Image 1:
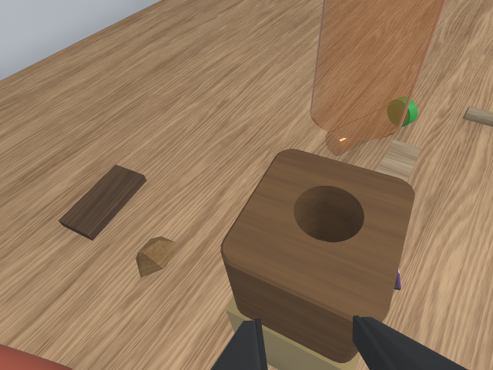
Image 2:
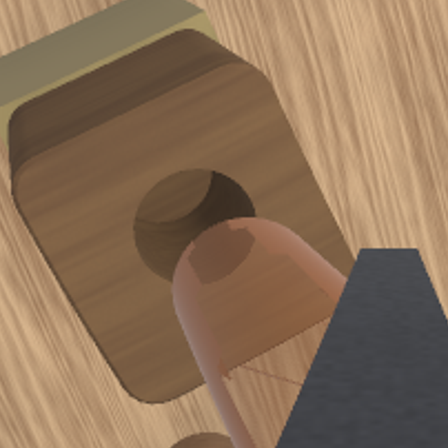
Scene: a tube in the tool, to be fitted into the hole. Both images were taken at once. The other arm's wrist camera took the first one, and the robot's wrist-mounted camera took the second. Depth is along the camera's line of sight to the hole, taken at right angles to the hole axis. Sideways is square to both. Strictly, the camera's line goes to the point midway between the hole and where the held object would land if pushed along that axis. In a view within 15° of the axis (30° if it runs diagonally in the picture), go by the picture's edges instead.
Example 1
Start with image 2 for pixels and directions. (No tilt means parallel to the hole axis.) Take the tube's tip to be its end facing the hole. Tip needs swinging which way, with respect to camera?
Toward the camera.
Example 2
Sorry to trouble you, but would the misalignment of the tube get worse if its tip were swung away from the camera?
Yes
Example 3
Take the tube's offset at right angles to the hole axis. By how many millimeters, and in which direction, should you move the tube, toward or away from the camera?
3.7 mm away from the camera
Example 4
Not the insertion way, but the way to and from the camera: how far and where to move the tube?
3.7 mm farther from the camera
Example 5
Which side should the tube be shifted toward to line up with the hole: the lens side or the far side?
the far side
